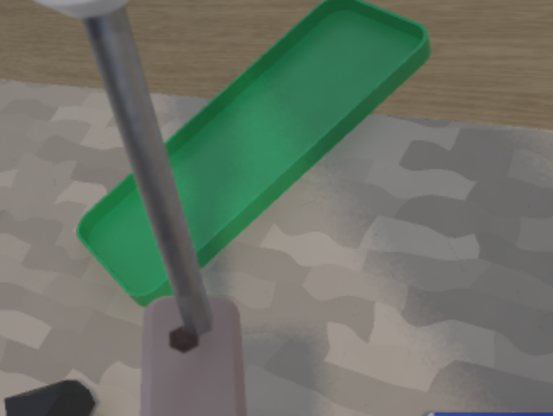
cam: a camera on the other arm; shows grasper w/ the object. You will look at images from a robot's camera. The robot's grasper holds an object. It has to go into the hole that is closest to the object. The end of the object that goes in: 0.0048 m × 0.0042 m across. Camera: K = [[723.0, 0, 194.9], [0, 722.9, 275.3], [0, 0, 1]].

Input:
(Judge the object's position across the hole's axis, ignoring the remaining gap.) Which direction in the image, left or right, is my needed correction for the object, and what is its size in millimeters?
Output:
Left, 2.7 mm

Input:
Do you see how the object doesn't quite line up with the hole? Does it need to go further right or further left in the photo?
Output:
It needs to go further left.

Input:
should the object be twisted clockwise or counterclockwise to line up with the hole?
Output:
counterclockwise

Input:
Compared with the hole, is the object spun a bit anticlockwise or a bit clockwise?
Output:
clockwise

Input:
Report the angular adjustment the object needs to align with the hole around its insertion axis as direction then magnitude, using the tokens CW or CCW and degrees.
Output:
CCW 8

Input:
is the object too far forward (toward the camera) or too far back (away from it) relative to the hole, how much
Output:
too far back, 0.8 mm

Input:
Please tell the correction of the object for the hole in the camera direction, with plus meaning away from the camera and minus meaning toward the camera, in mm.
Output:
-0.8 mm

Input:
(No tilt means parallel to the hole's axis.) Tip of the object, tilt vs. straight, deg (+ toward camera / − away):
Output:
4°

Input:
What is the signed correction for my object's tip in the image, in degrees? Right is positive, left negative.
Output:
-11°

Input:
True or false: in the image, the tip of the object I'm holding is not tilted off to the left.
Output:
True

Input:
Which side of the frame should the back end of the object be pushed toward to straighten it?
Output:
Right
